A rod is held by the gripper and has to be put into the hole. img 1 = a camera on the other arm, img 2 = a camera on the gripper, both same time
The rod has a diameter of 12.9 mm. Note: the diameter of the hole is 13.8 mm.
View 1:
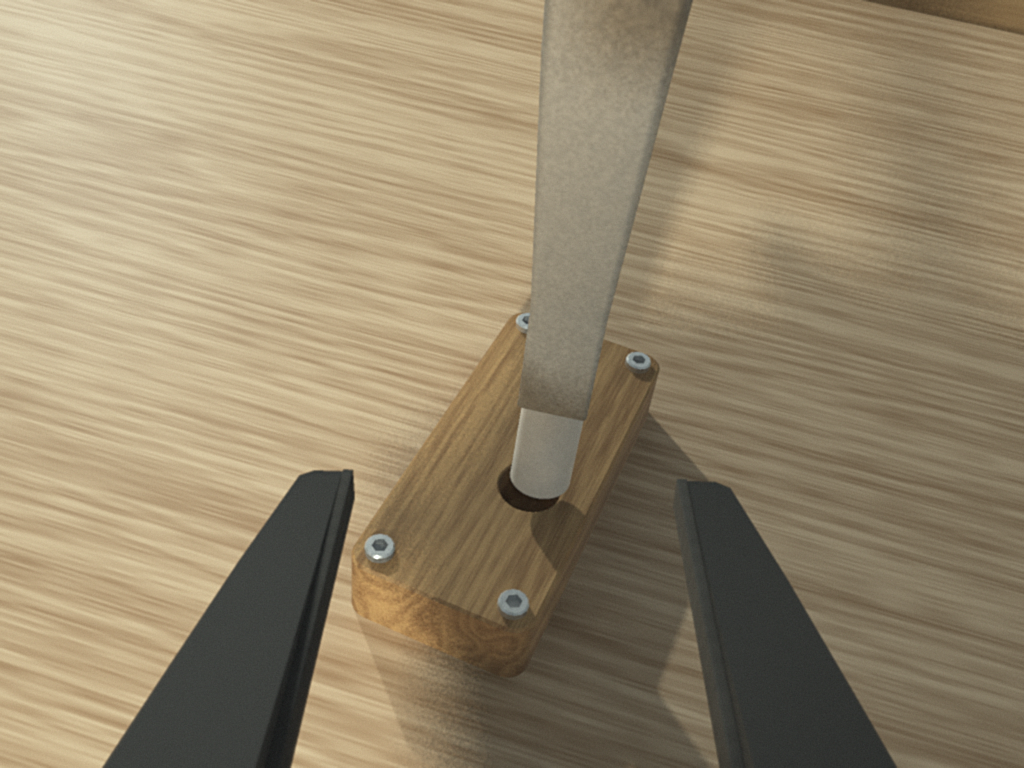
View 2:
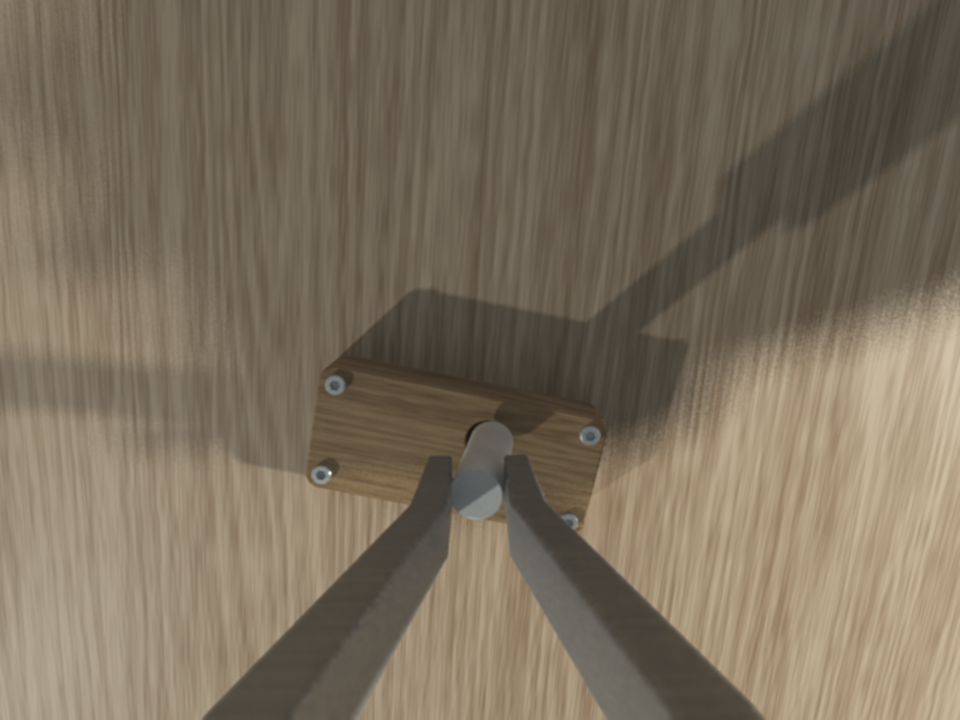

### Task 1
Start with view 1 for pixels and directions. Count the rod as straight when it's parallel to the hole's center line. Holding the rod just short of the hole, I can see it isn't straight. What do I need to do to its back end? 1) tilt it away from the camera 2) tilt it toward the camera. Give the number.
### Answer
2
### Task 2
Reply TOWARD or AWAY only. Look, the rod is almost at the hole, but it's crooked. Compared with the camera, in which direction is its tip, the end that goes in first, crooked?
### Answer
TOWARD
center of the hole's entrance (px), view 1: [530, 486]
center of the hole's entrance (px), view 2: [487, 441]
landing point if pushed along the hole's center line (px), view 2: [492, 436]
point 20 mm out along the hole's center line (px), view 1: [540, 423]
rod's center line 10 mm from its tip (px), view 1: [546, 442]
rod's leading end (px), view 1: [540, 477]
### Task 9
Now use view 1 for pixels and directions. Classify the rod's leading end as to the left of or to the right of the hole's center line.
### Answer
right
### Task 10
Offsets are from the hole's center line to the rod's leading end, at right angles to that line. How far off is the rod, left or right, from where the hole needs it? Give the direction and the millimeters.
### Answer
1.8 mm right
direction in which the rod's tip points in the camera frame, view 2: [0.12, -0.20, 0.97]
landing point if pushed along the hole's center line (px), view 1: [537, 492]
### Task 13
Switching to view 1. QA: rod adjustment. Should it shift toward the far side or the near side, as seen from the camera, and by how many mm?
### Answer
Far side, 1.4 mm
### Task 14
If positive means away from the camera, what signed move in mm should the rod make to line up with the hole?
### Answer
+1.4 mm
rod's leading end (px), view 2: [492, 441]
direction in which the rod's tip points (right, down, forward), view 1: [-0.13, 0.78, 0.62]
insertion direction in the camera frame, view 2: [0.02, -0.21, 0.98]
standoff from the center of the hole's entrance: 5.2 mm
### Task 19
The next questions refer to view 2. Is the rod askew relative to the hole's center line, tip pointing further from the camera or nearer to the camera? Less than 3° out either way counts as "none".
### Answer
none
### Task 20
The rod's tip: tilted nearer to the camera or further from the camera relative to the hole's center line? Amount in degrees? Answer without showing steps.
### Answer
0°
